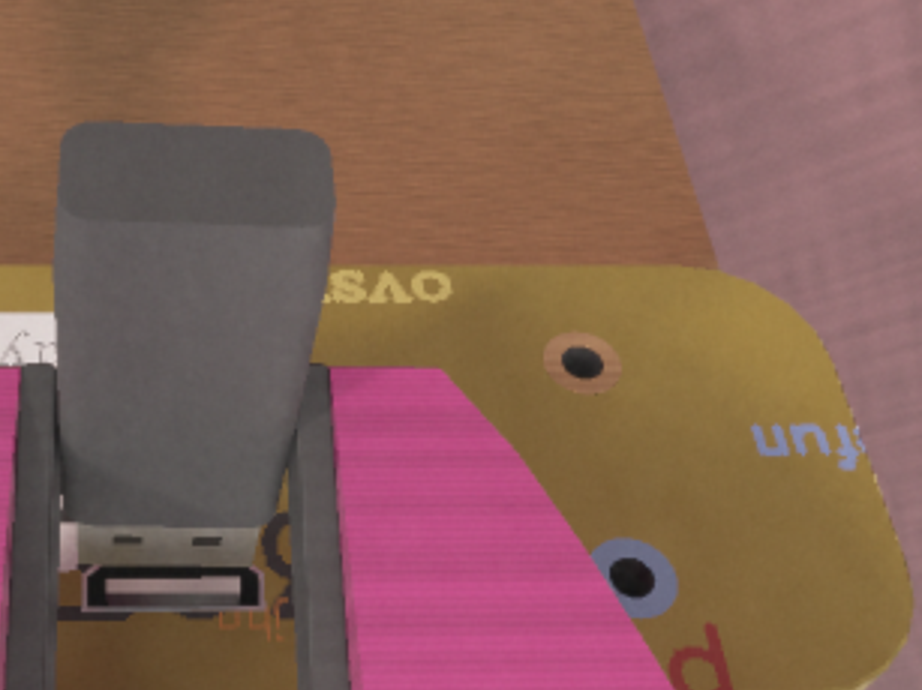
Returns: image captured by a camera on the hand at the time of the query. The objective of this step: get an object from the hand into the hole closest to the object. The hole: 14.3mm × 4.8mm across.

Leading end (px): [164, 542]
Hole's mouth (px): [173, 581]
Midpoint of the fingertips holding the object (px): [174, 389]
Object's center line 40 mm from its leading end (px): [195, 192]
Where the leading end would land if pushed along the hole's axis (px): [164, 567]
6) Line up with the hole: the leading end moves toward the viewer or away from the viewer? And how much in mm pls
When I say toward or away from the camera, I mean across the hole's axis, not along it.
Toward, 1.3 mm
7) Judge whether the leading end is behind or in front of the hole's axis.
Behind
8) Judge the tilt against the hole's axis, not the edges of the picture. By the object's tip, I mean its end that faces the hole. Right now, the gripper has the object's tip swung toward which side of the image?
Left
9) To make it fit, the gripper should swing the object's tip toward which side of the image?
Right
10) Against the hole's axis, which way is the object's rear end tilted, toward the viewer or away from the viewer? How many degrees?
0 deg
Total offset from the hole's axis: 1.5 mm
